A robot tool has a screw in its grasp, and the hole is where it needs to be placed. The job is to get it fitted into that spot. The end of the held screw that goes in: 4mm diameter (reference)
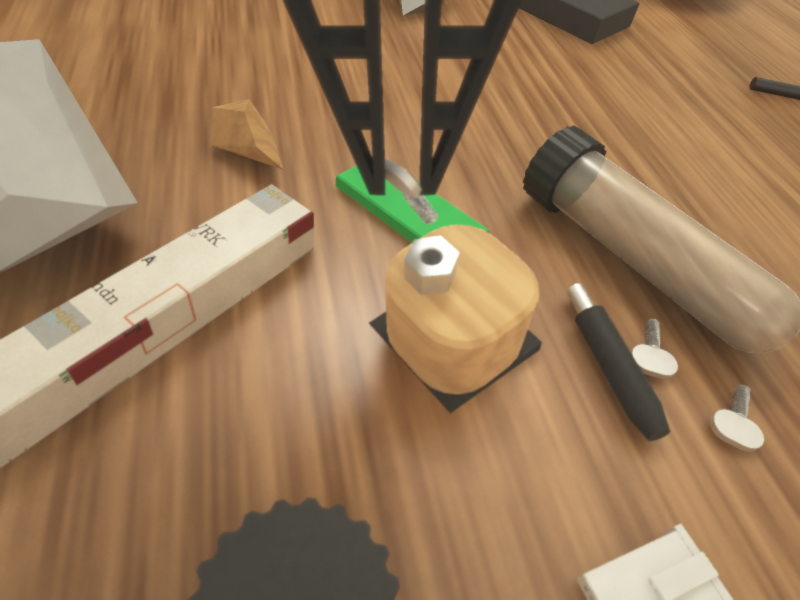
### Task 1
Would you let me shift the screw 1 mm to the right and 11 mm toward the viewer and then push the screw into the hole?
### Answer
No. Tilt the screw's rear end 31° to the right, pivoting on its tip. Then make that move, and guide it straight in.
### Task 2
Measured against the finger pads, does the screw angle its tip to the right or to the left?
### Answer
Right
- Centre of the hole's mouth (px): [431, 255]
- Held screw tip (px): [431, 218]
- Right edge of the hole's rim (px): [442, 256]
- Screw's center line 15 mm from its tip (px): [399, 178]
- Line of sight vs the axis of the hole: 39°
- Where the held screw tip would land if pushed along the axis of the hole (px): [430, 221]
